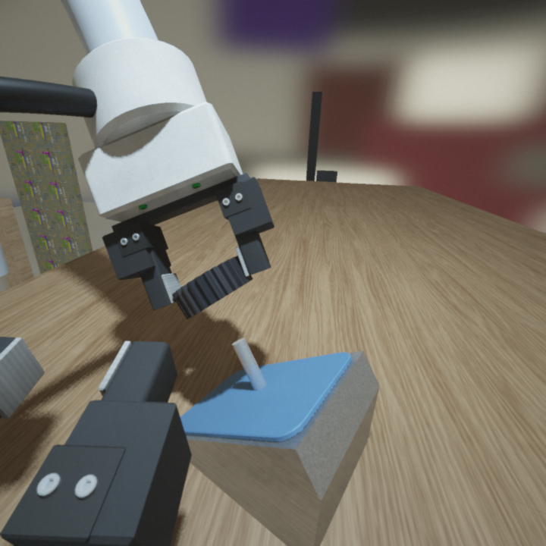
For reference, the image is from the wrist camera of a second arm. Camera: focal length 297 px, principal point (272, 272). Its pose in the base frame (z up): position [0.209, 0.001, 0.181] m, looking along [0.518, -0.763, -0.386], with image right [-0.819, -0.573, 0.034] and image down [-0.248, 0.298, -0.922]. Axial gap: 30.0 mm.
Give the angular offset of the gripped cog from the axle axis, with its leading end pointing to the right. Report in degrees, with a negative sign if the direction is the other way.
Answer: 6

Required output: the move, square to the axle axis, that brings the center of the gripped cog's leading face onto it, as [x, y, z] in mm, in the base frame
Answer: [1.2, 1.3, -0.8]

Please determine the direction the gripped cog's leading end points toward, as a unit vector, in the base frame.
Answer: [-0.62, -0.07, -0.78]
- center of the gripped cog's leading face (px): (220, 298)
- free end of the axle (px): (238, 341)
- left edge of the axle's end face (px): (232, 344)
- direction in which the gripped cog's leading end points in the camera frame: [0.52, 0.85, 0.03]
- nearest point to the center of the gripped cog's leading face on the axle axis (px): (218, 300)
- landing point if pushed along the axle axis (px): (241, 340)
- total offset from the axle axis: 1.9 mm
